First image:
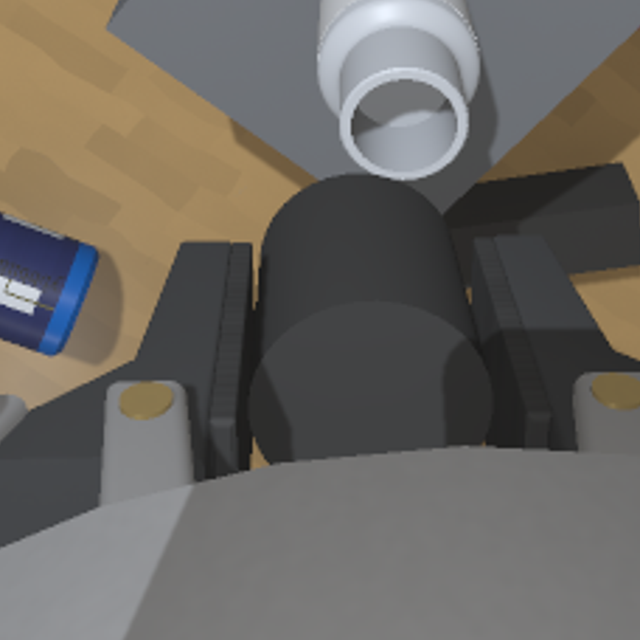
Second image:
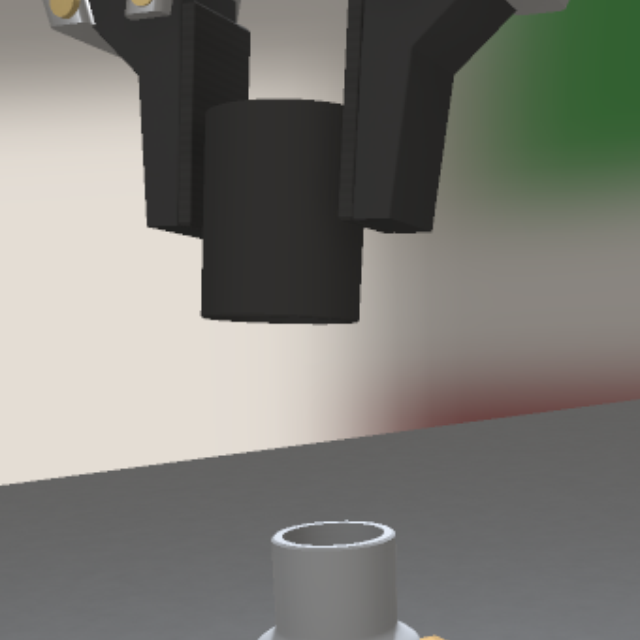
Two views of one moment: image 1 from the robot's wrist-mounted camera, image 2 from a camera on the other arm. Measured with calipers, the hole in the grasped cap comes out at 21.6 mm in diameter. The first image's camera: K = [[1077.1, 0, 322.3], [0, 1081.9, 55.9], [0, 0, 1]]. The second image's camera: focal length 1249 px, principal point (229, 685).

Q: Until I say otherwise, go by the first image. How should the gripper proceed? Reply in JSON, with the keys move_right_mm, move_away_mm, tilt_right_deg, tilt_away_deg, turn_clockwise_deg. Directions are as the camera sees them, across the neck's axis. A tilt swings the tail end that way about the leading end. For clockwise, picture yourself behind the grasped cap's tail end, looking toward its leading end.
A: {"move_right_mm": 7.9, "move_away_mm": 0.3, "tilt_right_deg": -2, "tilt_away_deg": 7, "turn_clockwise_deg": 0}
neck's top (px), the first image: (404, 126)
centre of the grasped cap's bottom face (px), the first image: (357, 261)
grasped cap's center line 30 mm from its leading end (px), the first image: (370, 406)
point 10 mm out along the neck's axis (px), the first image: (407, 159)
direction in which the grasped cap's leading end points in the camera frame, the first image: [-0.02, -0.32, 0.95]
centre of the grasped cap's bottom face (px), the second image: (279, 320)
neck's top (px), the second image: (333, 533)
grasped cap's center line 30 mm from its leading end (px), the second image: (287, 119)
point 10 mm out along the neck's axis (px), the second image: (330, 474)
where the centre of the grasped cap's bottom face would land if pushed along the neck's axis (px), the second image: (290, 531)
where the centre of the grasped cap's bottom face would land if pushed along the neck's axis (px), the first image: (354, 127)
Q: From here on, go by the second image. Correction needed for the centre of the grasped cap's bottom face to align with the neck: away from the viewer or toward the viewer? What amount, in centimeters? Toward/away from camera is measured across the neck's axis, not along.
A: toward, 0.32 cm
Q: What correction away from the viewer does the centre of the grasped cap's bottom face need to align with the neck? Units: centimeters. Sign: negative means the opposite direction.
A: -0.32
